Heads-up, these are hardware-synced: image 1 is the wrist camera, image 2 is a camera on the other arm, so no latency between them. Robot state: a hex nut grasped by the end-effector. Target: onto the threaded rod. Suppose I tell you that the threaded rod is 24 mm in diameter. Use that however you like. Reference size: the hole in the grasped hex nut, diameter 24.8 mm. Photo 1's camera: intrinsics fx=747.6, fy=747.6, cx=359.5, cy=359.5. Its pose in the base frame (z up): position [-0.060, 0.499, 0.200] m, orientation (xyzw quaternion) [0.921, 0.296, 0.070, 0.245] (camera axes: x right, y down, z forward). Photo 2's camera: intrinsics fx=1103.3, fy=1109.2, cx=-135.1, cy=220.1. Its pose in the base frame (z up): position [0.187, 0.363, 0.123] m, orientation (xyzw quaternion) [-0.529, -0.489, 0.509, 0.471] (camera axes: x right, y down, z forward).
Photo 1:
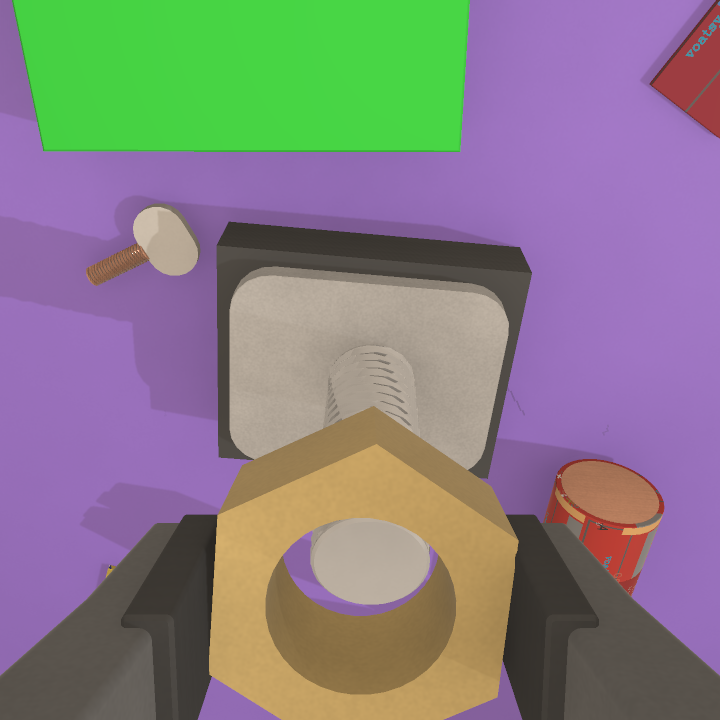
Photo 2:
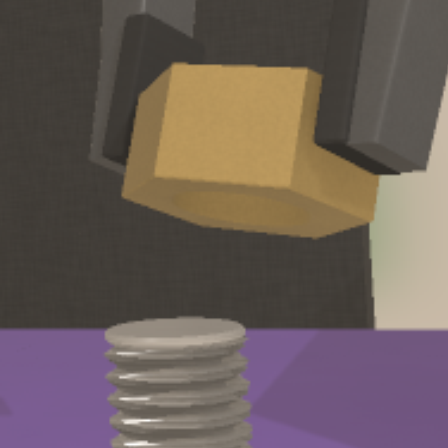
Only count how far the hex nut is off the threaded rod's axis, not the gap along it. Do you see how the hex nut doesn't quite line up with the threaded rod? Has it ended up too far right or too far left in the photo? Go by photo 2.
It's ended up too far right.
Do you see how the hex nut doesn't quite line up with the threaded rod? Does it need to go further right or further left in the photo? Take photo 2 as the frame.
It needs to go further left.
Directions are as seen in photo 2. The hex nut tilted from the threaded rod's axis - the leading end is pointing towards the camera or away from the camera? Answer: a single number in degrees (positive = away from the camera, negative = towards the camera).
-15
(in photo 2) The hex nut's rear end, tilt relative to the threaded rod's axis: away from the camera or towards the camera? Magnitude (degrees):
15° away
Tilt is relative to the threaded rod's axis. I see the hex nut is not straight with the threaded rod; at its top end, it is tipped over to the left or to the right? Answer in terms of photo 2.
It is tipped to the right.
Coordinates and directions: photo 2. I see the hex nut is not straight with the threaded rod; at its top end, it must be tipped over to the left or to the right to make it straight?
It must be tipped to the left.
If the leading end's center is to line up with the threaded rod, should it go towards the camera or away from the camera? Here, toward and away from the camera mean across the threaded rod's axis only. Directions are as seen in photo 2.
Towards
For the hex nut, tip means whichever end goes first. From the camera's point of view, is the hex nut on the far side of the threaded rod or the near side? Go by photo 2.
The far side
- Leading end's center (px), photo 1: [360, 542]
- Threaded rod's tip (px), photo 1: [370, 564]
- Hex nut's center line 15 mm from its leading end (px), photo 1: [360, 588]
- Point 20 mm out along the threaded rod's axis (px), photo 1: [369, 651]
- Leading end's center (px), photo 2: [240, 209]
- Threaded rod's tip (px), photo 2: [173, 327]
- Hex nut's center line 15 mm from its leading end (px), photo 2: [252, 130]
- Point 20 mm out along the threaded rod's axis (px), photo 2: [165, 209]
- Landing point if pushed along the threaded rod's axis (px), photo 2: [246, 309]
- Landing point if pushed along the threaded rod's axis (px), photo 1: [362, 470]
